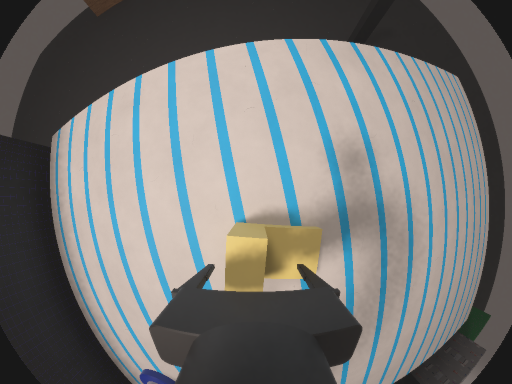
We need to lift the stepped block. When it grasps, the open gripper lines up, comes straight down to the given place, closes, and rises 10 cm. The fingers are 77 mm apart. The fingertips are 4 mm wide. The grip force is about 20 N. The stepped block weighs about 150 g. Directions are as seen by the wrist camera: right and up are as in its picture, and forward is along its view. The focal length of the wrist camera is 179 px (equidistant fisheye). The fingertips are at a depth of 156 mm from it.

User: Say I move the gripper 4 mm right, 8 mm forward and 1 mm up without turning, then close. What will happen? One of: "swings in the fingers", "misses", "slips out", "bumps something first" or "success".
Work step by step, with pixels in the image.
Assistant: Open fingertips: (220, 262) and (298, 261)
Their height above the table: 27 mm
Way in: clear.
The fingers overlap it by 40 mm from their tips.
Width at the pads: 29 mm
Once gripped, the pads press on it head-on.
Weight: about 150 g
Center of mass: (262, 256), 16 mm horizontally from the middle of where it's gripped
The pads can hold that.
Answer: success

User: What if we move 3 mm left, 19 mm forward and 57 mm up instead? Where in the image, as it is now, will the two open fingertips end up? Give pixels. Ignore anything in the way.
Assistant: (214, 204) and (292, 204)

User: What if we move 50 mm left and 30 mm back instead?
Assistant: (152, 272) and (240, 282)

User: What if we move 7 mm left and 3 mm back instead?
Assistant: (206, 266) and (289, 267)
